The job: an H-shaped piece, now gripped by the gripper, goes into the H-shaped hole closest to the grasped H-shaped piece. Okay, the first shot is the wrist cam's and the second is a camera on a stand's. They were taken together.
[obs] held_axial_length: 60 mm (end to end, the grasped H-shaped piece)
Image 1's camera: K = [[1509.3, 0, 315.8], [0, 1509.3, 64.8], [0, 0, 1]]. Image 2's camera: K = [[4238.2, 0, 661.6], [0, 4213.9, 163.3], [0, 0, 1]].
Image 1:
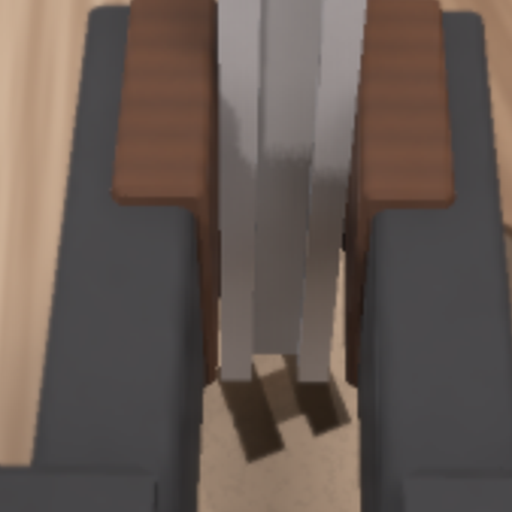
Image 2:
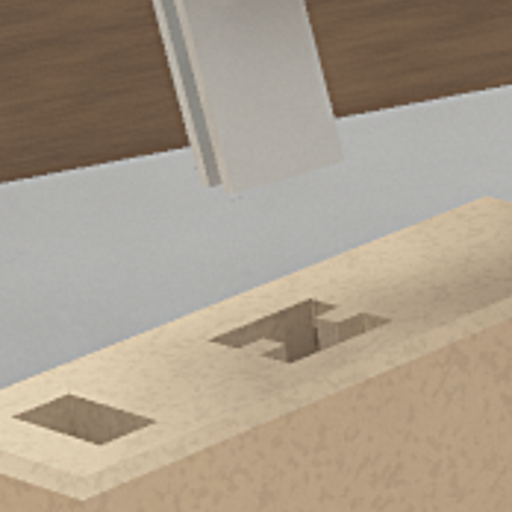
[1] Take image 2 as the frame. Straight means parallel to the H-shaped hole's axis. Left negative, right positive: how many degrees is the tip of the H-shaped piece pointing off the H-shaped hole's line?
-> 6°

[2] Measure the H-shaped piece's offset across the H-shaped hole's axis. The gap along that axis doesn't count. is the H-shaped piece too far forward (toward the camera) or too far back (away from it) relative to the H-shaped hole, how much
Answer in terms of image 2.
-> too far back, 1.2 mm

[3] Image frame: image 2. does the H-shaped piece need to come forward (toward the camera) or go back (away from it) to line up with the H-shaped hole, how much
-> forward, 1.2 mm

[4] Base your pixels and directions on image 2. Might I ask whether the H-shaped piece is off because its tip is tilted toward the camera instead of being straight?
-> Yes
